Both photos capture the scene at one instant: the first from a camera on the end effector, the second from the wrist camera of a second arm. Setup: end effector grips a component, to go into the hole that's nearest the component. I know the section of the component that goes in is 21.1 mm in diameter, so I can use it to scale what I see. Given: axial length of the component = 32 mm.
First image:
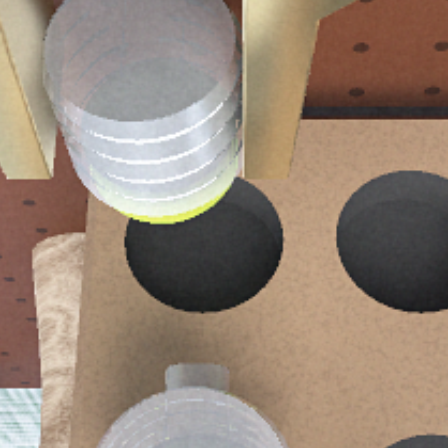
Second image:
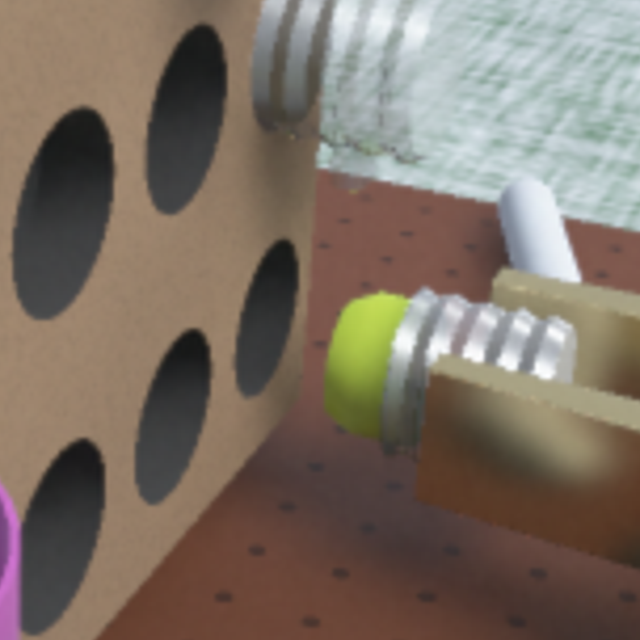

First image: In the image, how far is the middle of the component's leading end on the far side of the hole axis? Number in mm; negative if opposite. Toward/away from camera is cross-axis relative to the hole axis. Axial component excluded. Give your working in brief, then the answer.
The first image: tip at [167, 170], hole at [204, 239]
The second image: tip at [342, 357], hole at [267, 318]
Let g be the gap along the axis, d the offset away from the first image's camera, and s the offset to the right in the first image
s ≈ -4.3 mm
In the first image it looks 10.4 mm out along the axis: 0.44 g + 0.9 d + 0.03 s = 10.4
In the second image it looks 12.0 mm out along the axis: 0.95 g + 0.19 d - 0.26 s = 12.0
Solving: g = 10.1 mm, d = 6.8 mm
So: 6.8

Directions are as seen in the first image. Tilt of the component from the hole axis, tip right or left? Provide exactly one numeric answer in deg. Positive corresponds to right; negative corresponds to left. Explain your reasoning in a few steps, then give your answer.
Tip at [167, 170]
30 mm back along its center line: [141, 49]
If it were straight, that would be at [152, 49]
The difference has a component of 10.5 px left
At about 8.28 px/mm, that's 10.5 / 8.28 = 1.3 mm
Its rear end leans asin(1.3 / 30) = 2° that way, so its tip points right
So: 2

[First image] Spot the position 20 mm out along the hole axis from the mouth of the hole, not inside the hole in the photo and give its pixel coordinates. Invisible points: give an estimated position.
[199, 175]

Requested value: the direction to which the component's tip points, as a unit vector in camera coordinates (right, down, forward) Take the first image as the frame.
[0.04, 0.47, 0.88]

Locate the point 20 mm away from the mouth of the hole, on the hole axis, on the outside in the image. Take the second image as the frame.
[398, 350]

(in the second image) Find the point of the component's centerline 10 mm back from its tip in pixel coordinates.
[408, 372]

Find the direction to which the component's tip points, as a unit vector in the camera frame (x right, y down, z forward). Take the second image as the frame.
[-0.92, -0.20, 0.34]

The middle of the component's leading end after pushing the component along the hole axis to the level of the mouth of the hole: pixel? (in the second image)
[278, 341]

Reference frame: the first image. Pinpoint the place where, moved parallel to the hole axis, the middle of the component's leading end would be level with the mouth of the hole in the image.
[172, 203]
